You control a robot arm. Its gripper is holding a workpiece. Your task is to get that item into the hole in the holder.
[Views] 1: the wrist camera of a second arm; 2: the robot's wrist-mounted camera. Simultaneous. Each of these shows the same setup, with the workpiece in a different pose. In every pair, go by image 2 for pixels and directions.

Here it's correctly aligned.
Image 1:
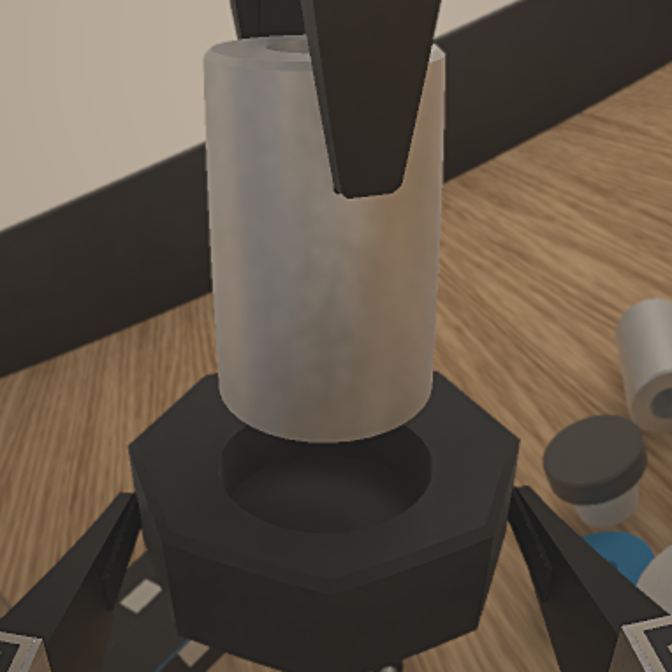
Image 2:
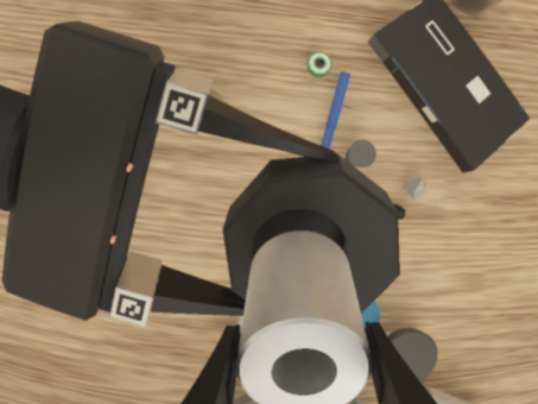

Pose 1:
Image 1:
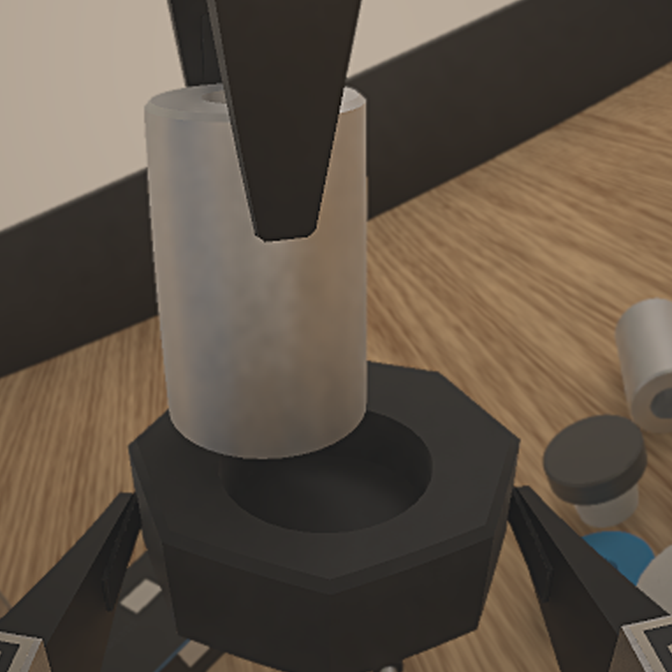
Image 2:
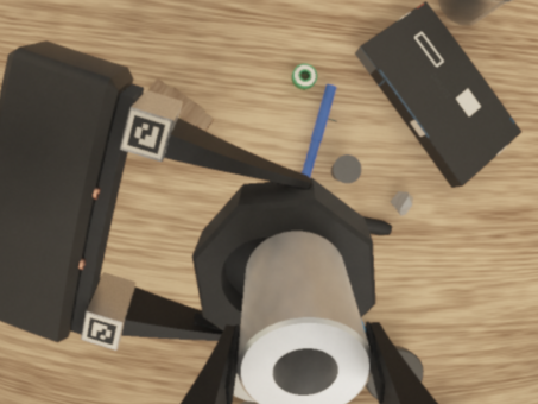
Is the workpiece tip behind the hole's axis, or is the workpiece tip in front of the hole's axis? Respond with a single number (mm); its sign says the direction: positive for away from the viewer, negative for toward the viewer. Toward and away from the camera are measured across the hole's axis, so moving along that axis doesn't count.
-8.7
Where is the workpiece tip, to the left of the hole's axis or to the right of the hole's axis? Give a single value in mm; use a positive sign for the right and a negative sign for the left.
9.7
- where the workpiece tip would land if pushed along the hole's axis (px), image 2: [295, 263]
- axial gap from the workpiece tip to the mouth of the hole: 9.8 mm

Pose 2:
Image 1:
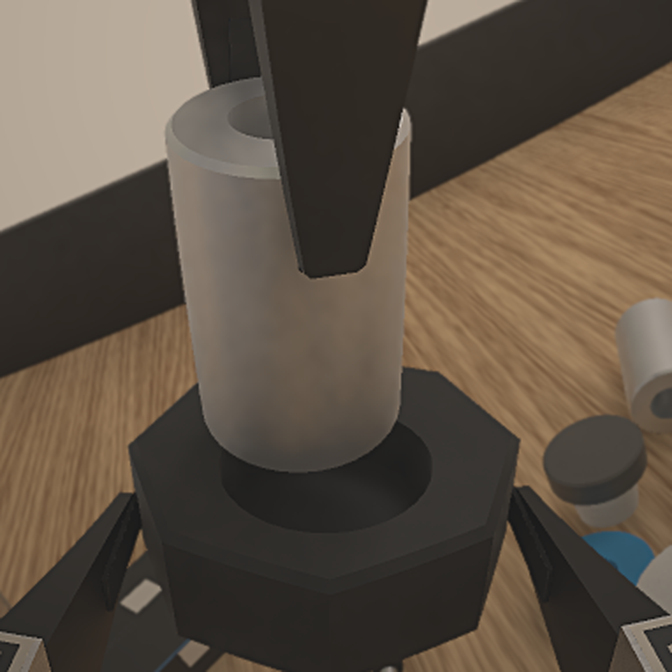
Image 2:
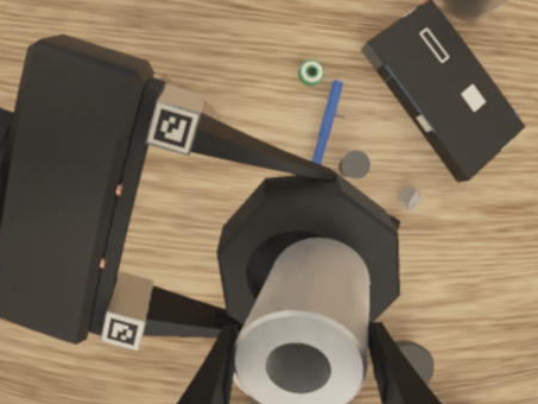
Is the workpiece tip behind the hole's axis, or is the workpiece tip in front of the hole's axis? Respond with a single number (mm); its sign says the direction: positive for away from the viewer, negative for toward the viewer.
-1.2
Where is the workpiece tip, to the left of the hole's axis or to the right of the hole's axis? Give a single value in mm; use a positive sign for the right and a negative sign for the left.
8.7
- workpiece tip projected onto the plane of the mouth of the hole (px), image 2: [317, 270]
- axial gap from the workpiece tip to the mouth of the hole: 10.3 mm

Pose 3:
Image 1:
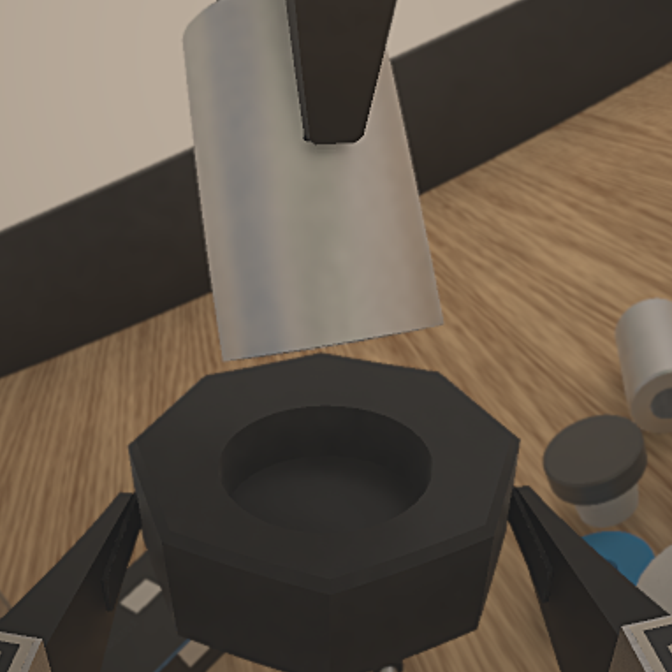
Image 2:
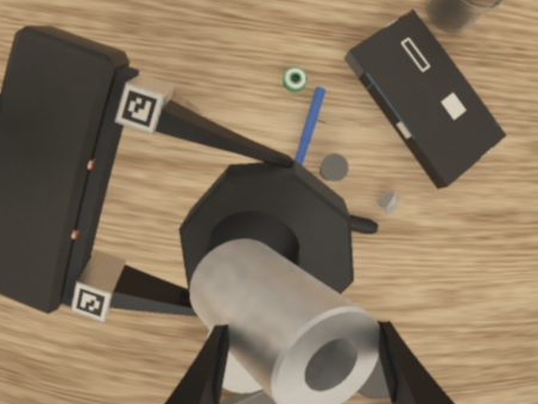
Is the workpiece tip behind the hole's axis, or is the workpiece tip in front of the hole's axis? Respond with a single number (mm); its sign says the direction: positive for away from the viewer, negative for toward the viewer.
0.9
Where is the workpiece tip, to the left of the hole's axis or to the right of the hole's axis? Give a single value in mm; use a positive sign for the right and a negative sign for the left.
-3.8
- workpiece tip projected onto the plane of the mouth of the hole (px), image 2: [243, 255]
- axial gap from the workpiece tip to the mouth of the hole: 28.8 mm
